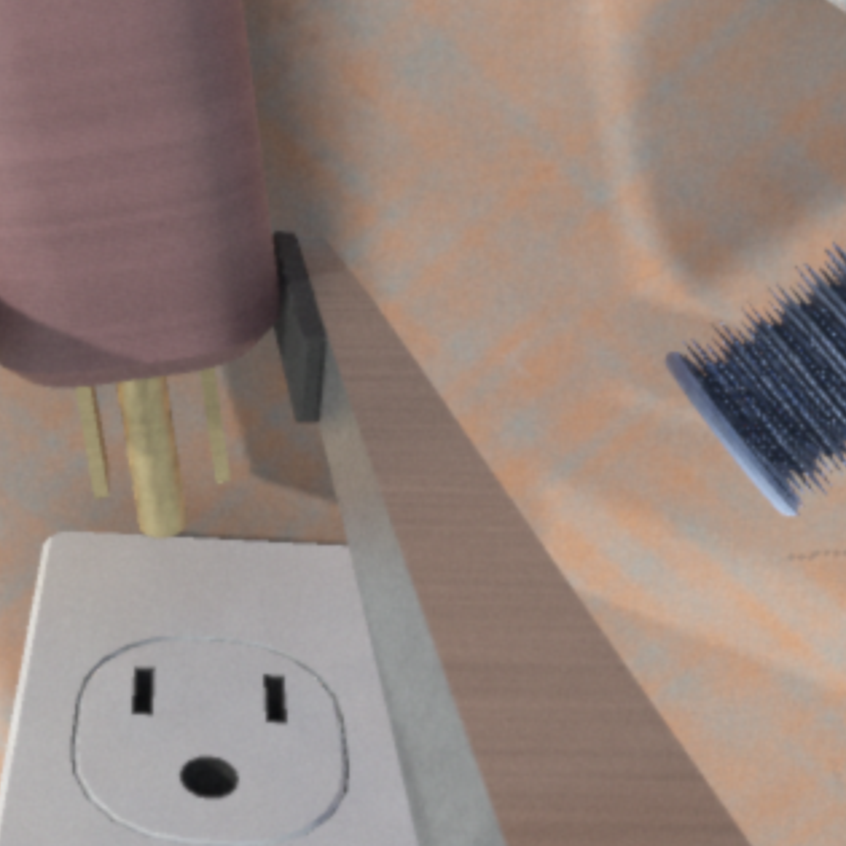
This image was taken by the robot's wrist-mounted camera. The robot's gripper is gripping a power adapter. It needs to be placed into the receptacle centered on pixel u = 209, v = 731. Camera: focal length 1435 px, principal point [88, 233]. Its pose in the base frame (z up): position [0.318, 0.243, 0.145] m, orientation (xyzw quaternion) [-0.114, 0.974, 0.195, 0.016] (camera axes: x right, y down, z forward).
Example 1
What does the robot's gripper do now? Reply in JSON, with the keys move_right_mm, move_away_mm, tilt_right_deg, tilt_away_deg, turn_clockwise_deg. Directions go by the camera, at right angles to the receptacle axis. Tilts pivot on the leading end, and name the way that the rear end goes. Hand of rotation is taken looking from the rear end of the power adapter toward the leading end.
{"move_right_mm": 5.5, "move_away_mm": -18.7, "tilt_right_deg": 10, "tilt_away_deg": -5, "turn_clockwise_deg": 3}
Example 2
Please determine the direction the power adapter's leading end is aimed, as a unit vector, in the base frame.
[-0.37, 0.92, 0.09]
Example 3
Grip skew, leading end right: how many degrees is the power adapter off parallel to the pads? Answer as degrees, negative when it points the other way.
10
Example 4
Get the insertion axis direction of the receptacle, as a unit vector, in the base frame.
[-0.20, 0.98, 0.00]
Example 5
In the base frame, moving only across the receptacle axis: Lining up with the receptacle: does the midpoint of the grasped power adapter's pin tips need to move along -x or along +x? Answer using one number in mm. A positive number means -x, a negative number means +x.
5.1
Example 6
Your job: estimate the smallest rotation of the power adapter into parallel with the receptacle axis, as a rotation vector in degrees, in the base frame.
[-5, -1, -10]
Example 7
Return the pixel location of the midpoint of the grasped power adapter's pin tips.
[163, 501]
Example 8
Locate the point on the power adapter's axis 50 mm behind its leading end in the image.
[86, 17]
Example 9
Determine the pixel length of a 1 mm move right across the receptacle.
10.8
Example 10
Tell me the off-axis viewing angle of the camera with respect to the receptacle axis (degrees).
49 degrees
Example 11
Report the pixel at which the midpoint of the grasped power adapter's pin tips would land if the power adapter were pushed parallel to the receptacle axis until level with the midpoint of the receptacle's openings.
[159, 604]
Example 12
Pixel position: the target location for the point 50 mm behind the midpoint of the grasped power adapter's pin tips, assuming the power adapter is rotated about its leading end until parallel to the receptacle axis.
[181, 21]
